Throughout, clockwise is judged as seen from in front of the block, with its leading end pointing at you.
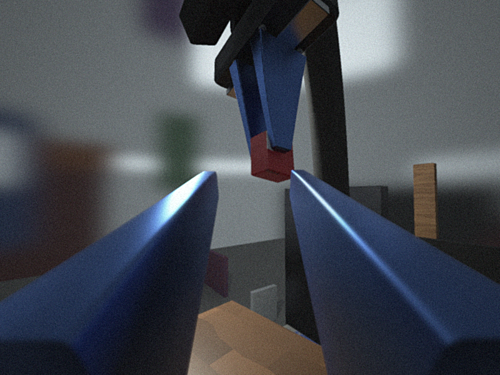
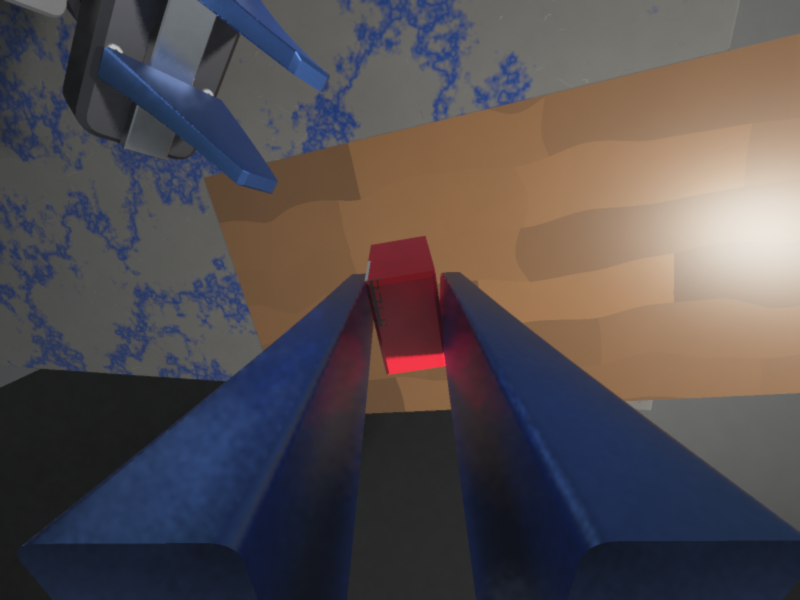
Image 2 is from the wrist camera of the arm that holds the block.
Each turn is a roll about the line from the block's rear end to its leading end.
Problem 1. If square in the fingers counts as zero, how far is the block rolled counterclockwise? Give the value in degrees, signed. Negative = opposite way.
-8

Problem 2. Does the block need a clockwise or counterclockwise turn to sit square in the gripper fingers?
counterclockwise
